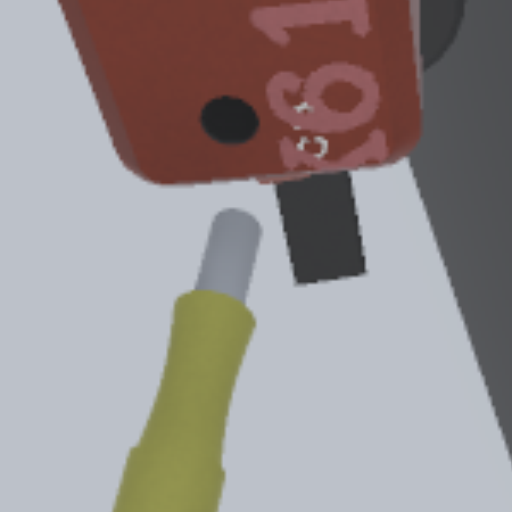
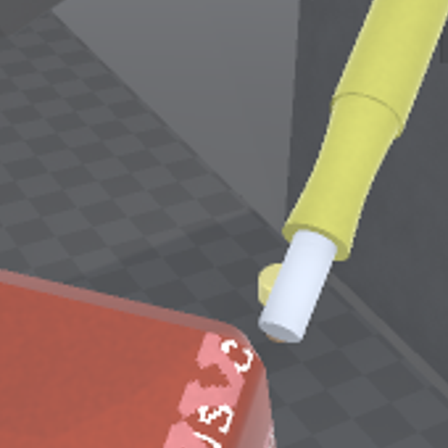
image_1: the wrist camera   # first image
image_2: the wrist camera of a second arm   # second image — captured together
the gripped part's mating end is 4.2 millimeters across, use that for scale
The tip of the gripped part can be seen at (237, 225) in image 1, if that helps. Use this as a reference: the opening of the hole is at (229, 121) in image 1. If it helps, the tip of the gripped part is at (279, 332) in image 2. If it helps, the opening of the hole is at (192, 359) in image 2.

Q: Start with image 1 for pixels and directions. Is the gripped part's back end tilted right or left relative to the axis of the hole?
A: left
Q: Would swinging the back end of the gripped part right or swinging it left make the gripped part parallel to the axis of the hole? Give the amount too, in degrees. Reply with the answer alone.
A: right, 7°
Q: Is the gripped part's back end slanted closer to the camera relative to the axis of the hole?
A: no
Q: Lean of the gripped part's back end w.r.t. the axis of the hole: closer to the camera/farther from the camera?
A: farther
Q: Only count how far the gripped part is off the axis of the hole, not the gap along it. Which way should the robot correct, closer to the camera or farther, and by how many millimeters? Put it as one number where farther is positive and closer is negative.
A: -7 mm
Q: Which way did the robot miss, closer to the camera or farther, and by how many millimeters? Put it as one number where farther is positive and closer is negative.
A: +7 mm
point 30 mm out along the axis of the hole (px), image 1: (197, 414)
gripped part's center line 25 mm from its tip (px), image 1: (172, 484)
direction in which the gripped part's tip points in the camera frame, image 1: [0.15, -0.89, 0.43]
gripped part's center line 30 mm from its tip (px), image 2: (388, 63)
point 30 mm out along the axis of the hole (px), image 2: (285, 111)
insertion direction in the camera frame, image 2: [-0.28, 0.87, -0.40]
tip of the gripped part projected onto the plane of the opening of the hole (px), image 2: (265, 374)
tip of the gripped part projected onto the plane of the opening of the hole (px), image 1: (241, 188)
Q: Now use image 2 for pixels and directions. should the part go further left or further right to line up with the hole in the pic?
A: further left
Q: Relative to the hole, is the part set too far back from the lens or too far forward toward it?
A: Too far forward toward the lens, 2 mm.
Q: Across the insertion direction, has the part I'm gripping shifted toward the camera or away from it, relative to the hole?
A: It has shifted toward the camera.
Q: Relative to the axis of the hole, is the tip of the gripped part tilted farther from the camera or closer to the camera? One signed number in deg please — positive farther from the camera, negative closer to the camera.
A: 10
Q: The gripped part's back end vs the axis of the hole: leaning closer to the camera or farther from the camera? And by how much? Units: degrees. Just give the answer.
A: closer, 10°
